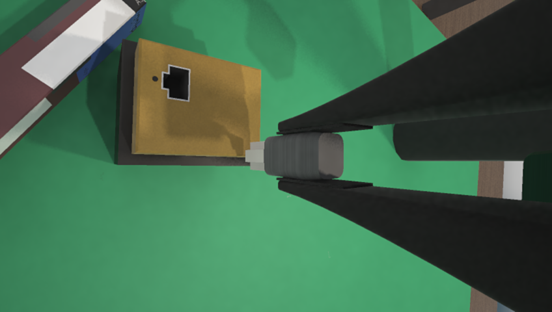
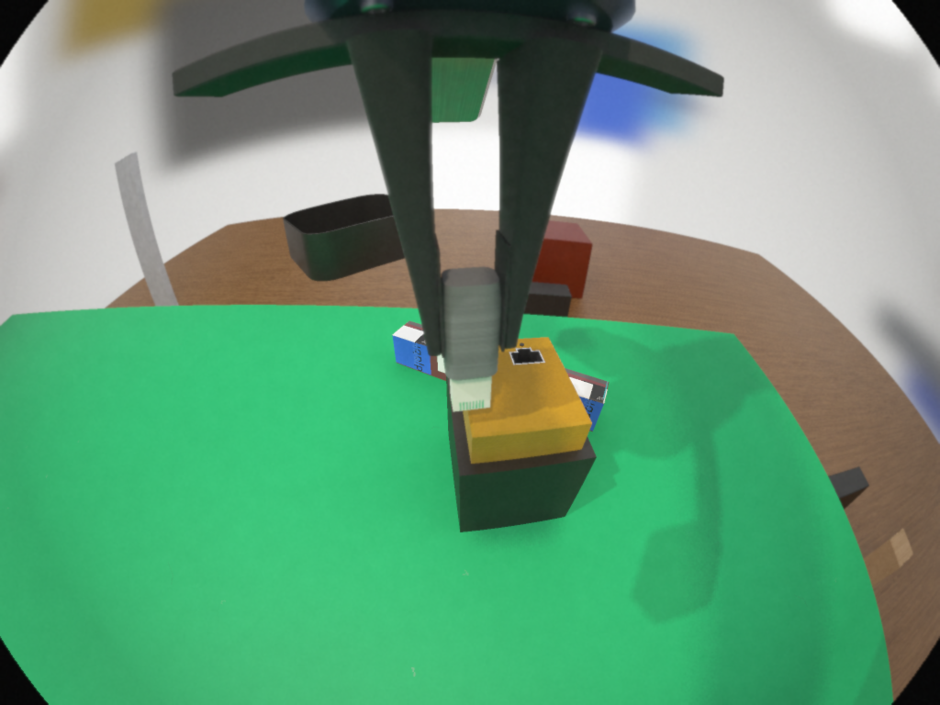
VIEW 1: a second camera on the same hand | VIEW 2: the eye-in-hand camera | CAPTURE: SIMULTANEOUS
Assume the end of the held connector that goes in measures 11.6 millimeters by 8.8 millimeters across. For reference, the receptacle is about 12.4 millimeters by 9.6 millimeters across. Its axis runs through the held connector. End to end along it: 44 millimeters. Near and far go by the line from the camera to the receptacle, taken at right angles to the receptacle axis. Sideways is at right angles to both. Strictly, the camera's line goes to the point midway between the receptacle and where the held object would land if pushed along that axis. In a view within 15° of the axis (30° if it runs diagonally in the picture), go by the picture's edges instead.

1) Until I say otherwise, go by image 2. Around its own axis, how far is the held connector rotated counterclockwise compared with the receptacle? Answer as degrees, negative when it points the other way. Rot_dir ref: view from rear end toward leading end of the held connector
2

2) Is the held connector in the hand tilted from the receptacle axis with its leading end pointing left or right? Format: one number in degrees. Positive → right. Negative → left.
1
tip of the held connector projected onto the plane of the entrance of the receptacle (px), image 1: (247, 156)
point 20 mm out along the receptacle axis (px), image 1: (193, 67)
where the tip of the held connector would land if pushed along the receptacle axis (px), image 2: (469, 419)
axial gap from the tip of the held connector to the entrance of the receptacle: 8 mm
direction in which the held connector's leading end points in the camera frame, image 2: [0.00, 0.79, 0.61]
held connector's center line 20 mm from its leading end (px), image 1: (283, 155)

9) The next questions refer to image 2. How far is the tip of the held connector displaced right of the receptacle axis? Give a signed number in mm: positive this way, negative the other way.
-19
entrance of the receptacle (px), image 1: (179, 83)
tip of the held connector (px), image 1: (256, 155)
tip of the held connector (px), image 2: (470, 402)

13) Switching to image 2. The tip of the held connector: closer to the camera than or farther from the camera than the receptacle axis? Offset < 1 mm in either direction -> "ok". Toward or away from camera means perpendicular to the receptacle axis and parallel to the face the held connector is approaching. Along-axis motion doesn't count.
closer

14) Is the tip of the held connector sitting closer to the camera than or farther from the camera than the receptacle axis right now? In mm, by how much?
37 mm closer

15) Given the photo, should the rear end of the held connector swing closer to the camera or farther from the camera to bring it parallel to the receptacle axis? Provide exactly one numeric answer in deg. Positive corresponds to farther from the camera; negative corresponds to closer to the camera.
1
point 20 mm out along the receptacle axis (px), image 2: (532, 316)
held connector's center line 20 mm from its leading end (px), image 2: (470, 352)
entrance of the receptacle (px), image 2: (526, 357)
